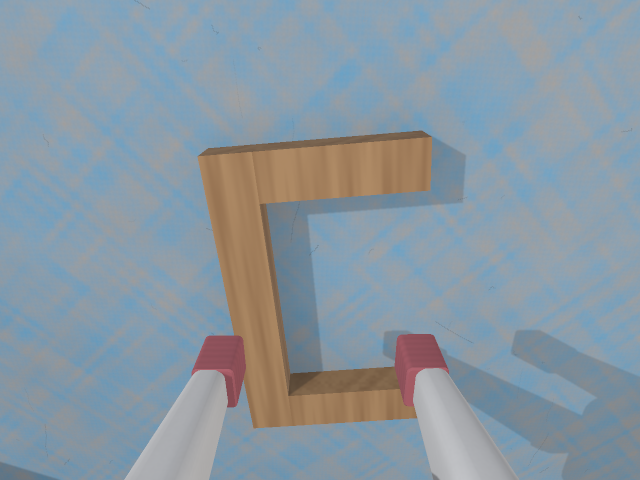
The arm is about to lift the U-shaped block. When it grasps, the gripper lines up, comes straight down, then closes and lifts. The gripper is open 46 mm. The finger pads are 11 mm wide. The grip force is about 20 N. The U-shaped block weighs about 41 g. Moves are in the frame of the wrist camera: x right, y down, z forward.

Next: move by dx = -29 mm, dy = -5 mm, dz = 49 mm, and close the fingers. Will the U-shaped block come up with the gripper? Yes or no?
Yes
